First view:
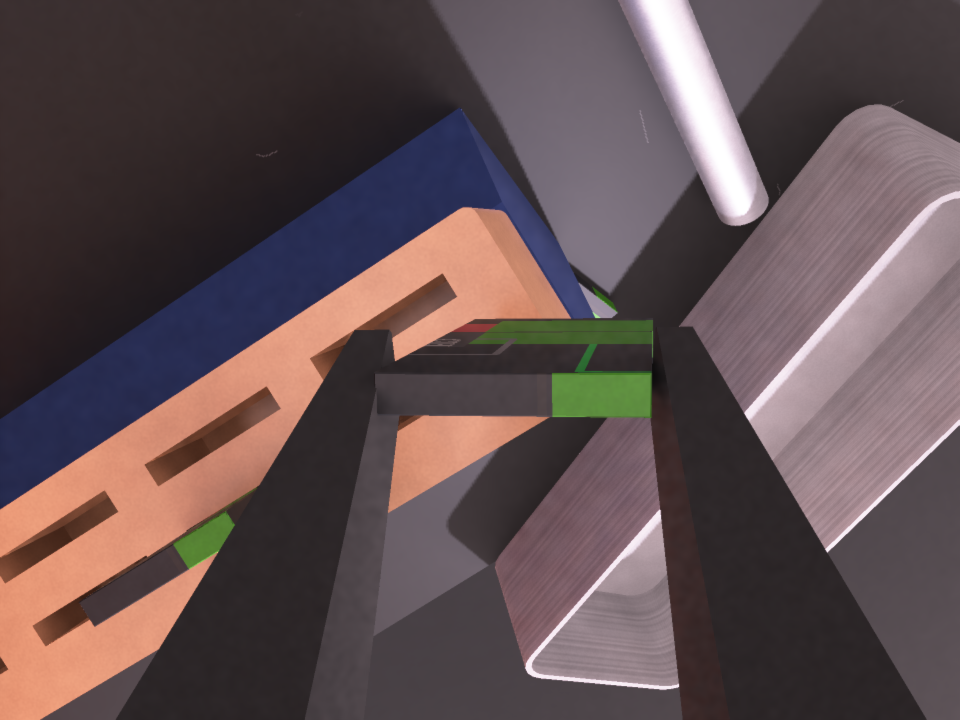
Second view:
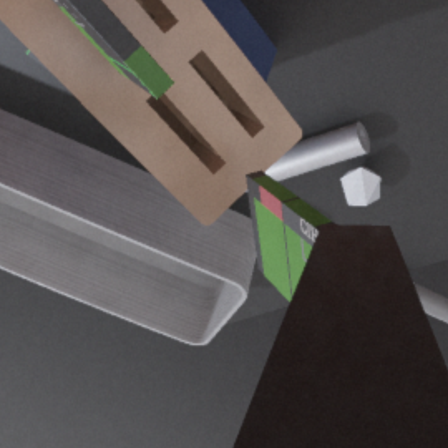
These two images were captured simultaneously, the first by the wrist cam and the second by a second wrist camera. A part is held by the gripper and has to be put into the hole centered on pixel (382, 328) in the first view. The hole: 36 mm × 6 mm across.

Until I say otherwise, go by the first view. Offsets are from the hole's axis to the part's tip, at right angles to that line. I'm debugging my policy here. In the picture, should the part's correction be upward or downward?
Downward
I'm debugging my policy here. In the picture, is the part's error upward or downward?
Upward
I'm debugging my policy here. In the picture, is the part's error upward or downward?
Upward
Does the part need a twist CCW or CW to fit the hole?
It needs a 31.2° twist CCW.
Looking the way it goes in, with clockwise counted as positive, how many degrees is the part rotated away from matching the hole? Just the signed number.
+31.2
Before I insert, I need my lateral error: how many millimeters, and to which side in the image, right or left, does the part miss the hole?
41 mm, right
